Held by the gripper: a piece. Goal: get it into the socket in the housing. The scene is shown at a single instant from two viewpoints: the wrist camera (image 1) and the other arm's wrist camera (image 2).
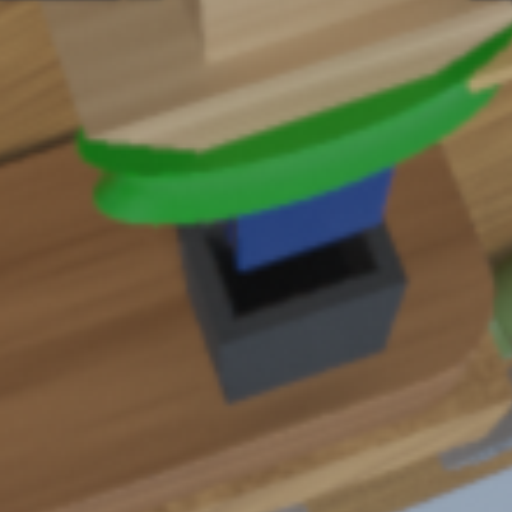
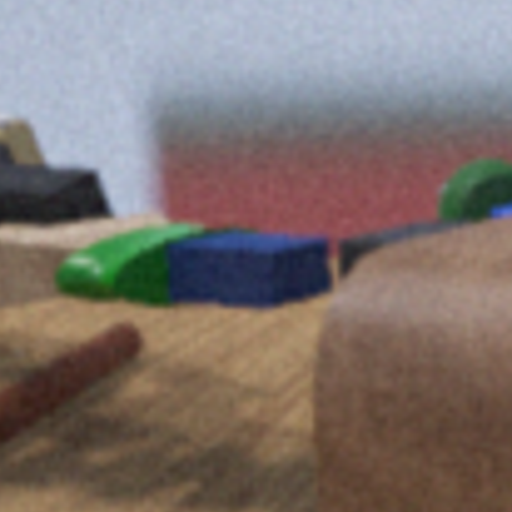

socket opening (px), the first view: [289, 246]
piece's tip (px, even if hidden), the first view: [294, 208]
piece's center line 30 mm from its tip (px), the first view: [304, 68]
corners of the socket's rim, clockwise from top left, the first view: [202, 225], [343, 177], [378, 266], [235, 315]
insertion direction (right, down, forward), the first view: [-0.01, 0.25, 0.97]
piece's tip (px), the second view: [302, 273]
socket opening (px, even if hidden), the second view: [385, 284]
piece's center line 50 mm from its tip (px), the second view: [46, 255]
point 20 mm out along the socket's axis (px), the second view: [265, 275]
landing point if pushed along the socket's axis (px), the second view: [384, 279]
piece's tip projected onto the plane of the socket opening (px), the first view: [291, 252]
